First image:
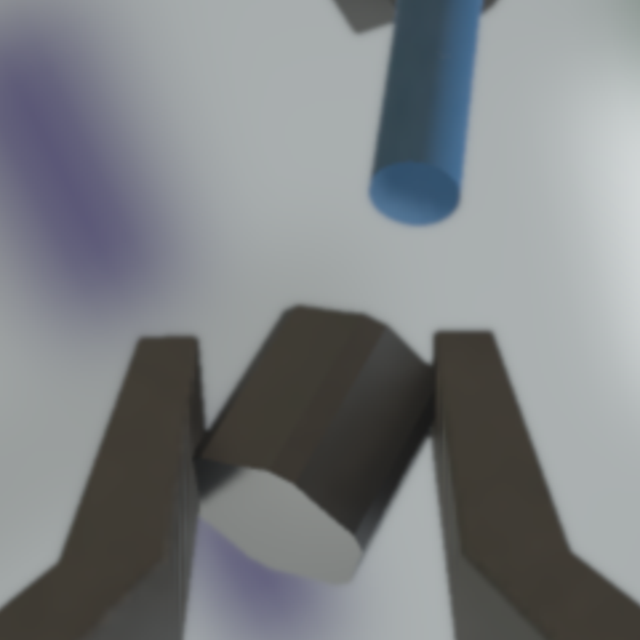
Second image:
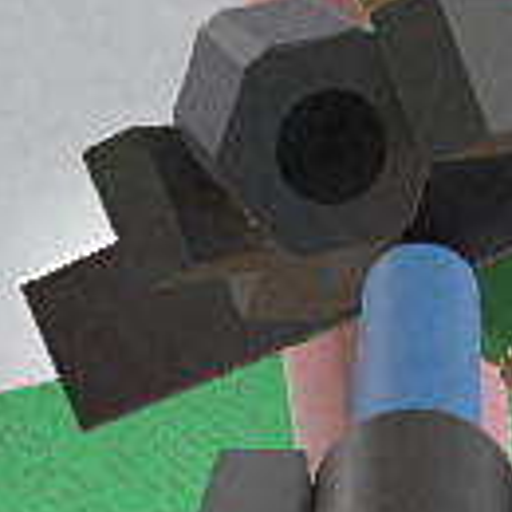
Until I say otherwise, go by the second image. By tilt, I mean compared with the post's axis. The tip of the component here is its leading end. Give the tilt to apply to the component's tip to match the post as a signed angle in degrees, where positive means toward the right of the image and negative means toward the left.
-16°
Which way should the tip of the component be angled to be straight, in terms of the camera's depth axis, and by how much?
Away from the camera, 10°
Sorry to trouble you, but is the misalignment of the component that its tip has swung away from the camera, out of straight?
No
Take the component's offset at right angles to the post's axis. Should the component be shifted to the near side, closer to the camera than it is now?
No
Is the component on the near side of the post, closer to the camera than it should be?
Yes
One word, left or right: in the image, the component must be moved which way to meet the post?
right
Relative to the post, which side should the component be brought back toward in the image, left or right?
Right
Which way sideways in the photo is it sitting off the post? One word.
left
